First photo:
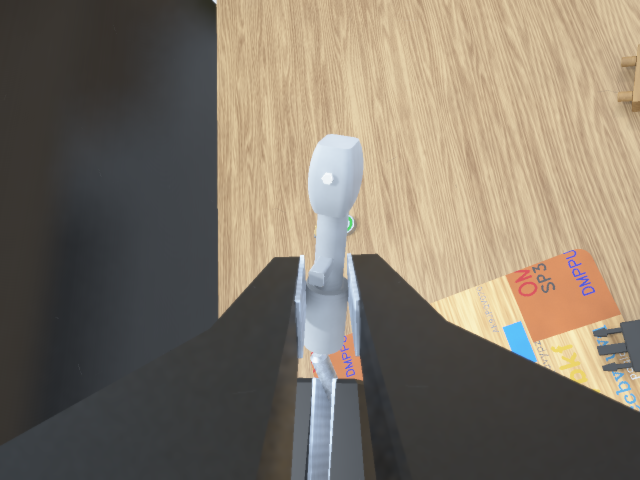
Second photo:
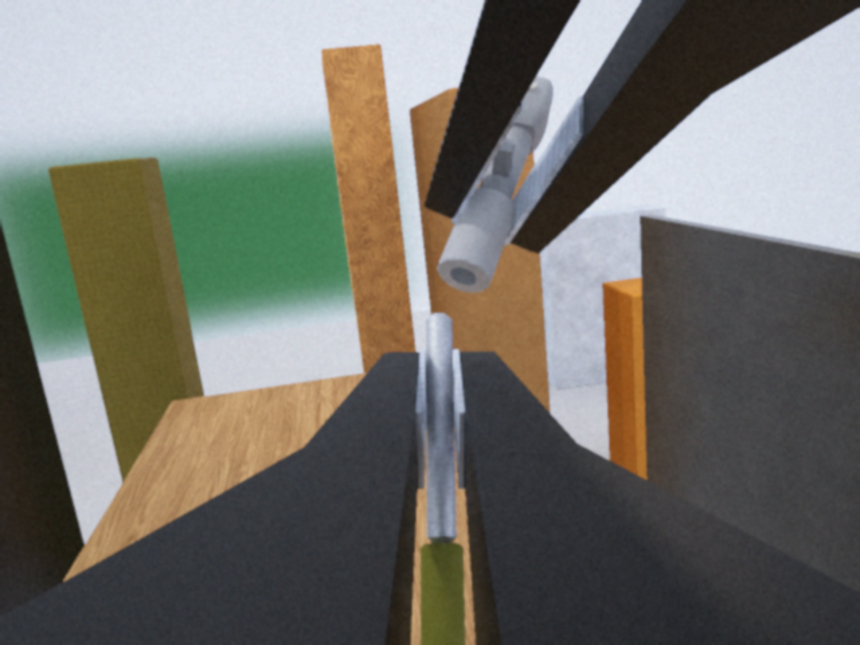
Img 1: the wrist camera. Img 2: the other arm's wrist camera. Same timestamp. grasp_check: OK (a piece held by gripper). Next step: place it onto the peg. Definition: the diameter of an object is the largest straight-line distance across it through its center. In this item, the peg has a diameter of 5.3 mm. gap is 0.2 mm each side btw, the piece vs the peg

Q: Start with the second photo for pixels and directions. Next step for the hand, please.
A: Tilt the piece's rear end 19° left and 10° toward the camera, pivoting on its leading end. Move the piece 0.0051 m left and 0.0026 m away from the camera. Then slide it straight on.
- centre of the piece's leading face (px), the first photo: [323, 341]
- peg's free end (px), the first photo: [317, 353]
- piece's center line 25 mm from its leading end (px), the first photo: [329, 264]
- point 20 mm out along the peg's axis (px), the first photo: [295, 301]
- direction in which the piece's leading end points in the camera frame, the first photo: [-0.06, 0.88, 0.47]
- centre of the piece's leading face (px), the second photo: [463, 276]
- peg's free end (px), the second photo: [438, 315]
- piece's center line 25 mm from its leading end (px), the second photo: [497, 187]
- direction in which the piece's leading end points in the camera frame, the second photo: [-0.32, 0.81, -0.48]
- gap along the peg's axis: 0.0073 m
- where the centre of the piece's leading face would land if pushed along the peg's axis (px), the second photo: [464, 310]
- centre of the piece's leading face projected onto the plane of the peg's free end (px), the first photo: [331, 360]
